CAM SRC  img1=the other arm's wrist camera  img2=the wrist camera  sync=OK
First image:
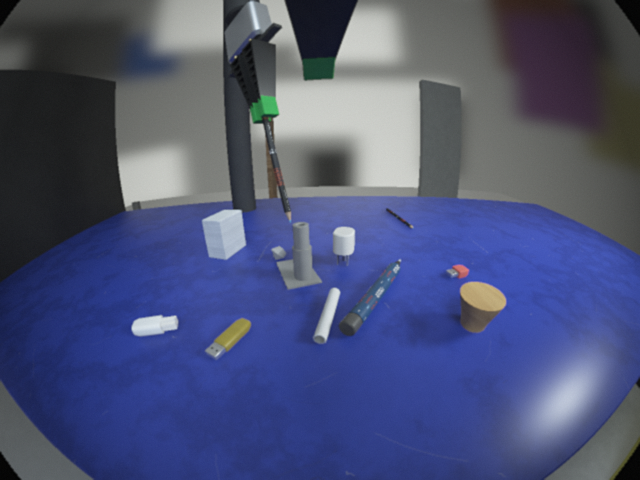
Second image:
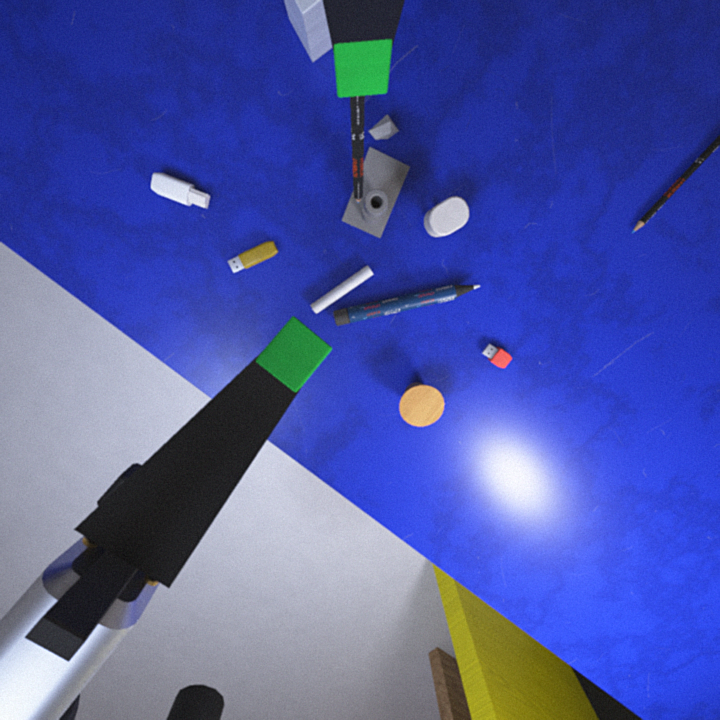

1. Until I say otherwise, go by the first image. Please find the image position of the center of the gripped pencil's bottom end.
x=290, y=222
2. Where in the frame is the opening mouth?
x=300, y=224
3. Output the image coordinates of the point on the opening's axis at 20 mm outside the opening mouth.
x=299, y=206
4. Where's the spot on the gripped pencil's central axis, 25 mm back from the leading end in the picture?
x=284, y=198
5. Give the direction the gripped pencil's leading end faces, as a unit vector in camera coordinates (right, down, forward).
[0.24, 0.96, 0.16]
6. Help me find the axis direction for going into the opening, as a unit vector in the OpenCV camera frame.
[0.03, 0.93, 0.37]
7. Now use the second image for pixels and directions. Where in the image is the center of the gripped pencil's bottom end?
x=358, y=202
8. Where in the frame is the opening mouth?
x=376, y=201
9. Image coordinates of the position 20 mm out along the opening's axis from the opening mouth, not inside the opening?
x=378, y=197
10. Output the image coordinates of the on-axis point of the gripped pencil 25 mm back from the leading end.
x=358, y=184
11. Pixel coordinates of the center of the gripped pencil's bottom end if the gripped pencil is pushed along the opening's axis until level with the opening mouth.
x=358, y=203
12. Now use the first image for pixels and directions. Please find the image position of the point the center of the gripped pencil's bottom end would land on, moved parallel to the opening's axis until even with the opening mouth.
x=290, y=227
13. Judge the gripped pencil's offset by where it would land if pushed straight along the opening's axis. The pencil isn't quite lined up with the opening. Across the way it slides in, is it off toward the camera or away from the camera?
toward
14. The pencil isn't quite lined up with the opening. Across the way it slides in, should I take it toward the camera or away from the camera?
away
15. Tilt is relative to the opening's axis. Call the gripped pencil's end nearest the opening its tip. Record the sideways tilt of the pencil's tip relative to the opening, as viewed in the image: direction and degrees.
Right, 11°
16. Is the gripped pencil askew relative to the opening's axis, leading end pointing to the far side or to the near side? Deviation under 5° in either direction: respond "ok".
near side
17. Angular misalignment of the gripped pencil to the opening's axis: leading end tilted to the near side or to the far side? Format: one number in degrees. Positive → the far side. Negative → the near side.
-14
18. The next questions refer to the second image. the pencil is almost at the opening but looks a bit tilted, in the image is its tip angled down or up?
its tip is angled down.
